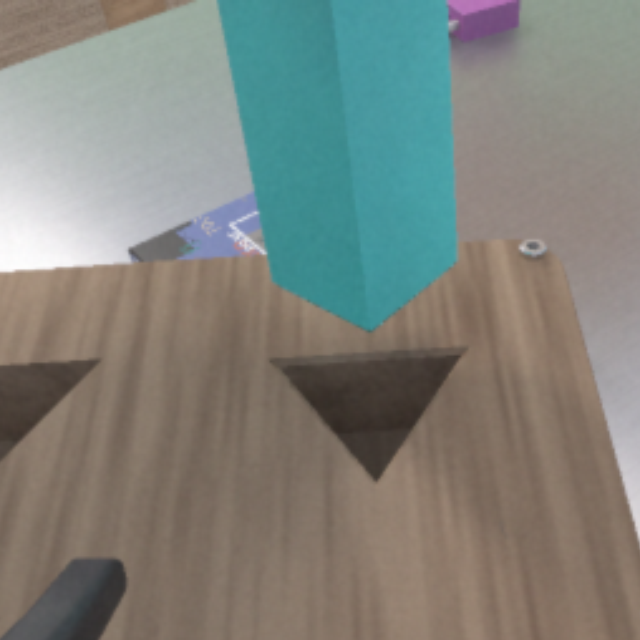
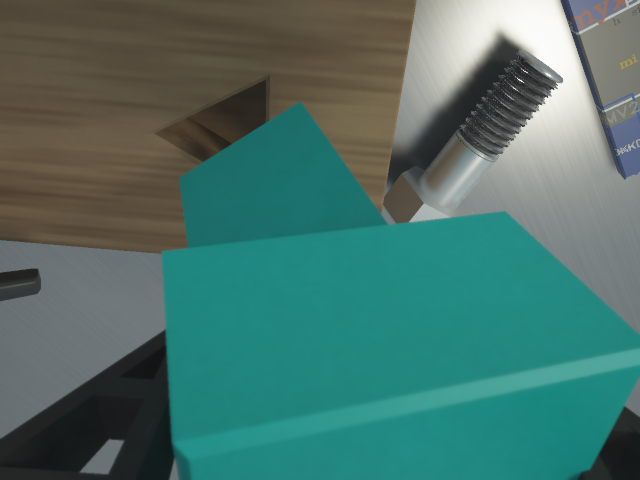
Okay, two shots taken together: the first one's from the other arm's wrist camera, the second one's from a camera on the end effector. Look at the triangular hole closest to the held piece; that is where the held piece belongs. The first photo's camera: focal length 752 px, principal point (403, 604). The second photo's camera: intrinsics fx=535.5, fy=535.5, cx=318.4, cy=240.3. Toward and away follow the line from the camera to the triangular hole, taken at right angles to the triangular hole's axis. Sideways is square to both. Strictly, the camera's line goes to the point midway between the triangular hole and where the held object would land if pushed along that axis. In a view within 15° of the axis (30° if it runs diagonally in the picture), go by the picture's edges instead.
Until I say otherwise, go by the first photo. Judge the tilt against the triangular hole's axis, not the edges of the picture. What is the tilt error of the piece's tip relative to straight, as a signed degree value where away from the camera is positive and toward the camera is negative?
-18°
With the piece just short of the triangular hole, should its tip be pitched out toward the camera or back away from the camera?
Back away from the camera
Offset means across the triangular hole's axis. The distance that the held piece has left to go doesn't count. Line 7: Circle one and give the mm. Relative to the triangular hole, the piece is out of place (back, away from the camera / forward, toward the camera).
Back, away from the camera, 9.7 mm
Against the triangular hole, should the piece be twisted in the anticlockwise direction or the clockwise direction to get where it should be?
clockwise
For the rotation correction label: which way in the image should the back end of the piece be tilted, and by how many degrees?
Right, 2°
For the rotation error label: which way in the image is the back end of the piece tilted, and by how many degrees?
Left, 2°
